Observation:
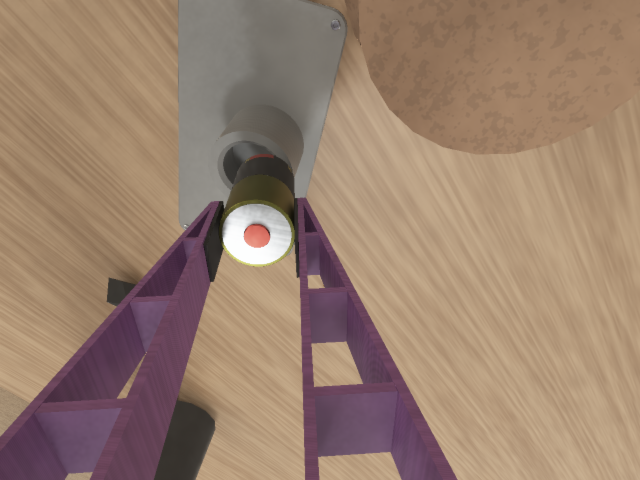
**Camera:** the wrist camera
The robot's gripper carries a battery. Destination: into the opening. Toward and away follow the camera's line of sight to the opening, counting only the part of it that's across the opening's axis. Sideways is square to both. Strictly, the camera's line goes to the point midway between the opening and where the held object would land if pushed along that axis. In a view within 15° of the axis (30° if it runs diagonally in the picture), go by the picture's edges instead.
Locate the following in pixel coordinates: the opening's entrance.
(250, 171)

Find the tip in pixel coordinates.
(265, 181)

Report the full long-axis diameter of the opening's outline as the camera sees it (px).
60 px

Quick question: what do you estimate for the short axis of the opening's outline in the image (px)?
48 px

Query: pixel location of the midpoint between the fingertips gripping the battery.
(260, 216)

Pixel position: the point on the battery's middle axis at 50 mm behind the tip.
(257, 235)

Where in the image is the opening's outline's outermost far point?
(240, 192)

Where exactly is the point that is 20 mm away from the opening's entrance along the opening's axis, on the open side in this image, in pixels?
(237, 196)

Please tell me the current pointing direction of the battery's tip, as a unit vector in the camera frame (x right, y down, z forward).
[-0.06, -0.49, 0.87]

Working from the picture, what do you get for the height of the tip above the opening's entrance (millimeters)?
3 mm

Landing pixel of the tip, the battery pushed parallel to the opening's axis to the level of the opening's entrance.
(267, 178)

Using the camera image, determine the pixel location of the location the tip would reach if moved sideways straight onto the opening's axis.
(248, 175)

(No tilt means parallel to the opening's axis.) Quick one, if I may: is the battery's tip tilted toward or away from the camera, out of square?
Away

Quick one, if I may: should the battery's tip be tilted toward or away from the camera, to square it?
Toward

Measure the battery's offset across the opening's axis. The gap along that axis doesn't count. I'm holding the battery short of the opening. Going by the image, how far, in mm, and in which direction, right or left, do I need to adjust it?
8 mm, left

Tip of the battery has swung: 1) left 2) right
1

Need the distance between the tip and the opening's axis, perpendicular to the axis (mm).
8 mm
